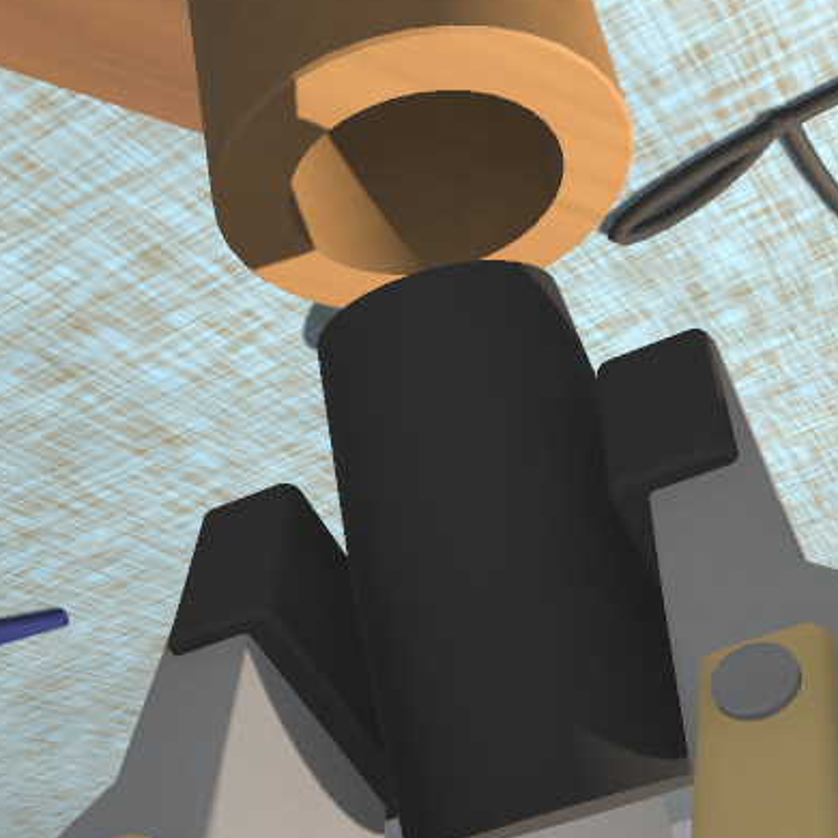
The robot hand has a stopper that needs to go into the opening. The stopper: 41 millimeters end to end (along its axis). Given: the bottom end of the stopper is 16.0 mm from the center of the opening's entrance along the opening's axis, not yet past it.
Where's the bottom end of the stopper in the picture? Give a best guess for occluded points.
[438, 323]

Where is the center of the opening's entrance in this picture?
[428, 190]

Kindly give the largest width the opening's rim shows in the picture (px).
278 px

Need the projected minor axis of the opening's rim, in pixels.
178 px

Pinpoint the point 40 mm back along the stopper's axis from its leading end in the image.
[574, 803]

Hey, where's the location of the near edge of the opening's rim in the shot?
[408, 94]

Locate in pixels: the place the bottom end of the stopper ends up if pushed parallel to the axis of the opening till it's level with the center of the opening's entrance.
[407, 175]

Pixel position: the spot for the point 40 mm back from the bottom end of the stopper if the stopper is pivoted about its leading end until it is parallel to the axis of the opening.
[539, 798]

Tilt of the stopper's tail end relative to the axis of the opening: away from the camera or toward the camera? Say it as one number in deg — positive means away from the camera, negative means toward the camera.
10

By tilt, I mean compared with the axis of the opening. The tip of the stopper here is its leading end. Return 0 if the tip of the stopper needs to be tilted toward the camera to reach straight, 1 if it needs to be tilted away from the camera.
1

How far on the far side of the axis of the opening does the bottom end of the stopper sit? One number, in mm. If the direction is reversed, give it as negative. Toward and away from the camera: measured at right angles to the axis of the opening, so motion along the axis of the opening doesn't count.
-2.7

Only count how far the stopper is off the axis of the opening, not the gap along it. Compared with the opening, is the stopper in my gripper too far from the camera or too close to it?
It's too close to the camera.

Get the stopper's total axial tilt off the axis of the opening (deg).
10°
